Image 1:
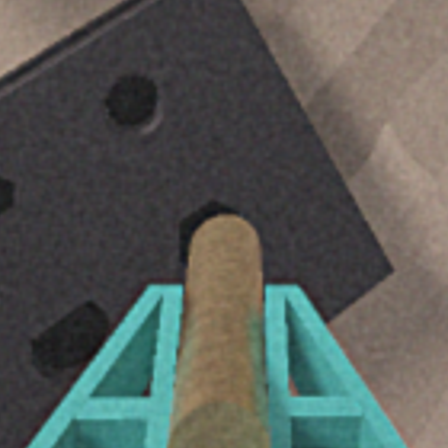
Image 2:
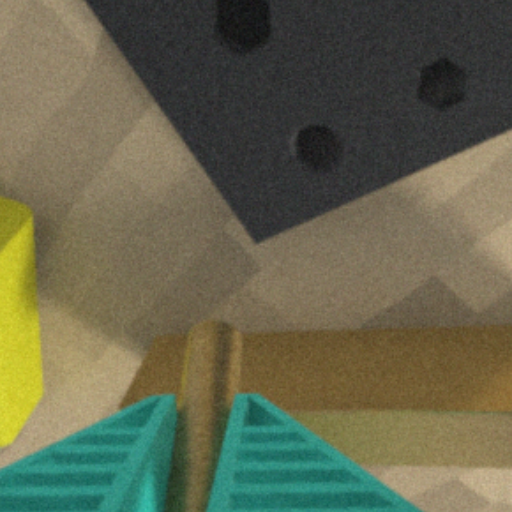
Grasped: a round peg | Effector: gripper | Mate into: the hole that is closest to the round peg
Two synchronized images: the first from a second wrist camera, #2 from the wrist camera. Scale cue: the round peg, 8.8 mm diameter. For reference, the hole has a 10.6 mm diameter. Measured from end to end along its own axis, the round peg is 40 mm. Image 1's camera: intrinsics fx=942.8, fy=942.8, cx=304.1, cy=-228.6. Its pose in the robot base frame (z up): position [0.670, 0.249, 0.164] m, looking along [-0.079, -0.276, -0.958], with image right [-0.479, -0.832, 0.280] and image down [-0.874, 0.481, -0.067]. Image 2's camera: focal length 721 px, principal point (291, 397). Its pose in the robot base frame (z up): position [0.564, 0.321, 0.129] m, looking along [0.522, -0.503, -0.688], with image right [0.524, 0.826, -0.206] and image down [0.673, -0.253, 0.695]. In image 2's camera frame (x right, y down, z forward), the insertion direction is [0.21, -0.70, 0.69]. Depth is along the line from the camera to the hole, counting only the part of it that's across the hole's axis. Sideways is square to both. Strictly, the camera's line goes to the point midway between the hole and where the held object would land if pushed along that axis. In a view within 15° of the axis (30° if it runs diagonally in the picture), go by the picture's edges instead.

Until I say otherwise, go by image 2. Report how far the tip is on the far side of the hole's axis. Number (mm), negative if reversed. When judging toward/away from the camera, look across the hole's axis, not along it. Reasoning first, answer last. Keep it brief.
Image 2: tip at (215, 340), hole at (315, 148)
Image 1: tip at (225, 251), hole at (134, 104)
Let g be the gap along the axis, d the offset away from image 2's camera, and s the offset to the right in image 2
s ≈ -3.7 mm
In image 2 it looks 33.7 mm out along the axis: 0.47 g + 0.88 d + 0.02 s = 33.7
In image 1 it looks 20.9 mm out along the axis: 0.28 g - 0.68 d - 0.67 s = 20.9
Solving: g = 69.2 mm, d = 1.4 mm
So: 1.4
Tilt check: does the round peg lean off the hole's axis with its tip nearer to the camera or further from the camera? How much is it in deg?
Further, 4°
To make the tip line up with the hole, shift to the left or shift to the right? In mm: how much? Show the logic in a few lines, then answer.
Tip at (215, 340), hole at (315, 148)
Gap along the axis ≈ 69.0 mm
Pushed straight in, it lands at (298, 148)
Its miss has a component of 16.1 px to the left
Scale that way ≈ 4.39 px/mm
Offset = 16.1 / 4.39 = 3.7 mm
So: Right, 3.7 mm
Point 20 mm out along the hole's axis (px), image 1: (146, 136)
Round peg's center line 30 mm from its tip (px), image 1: (220, 389)
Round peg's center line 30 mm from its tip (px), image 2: (200, 486)
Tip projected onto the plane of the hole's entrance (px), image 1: (154, 102)
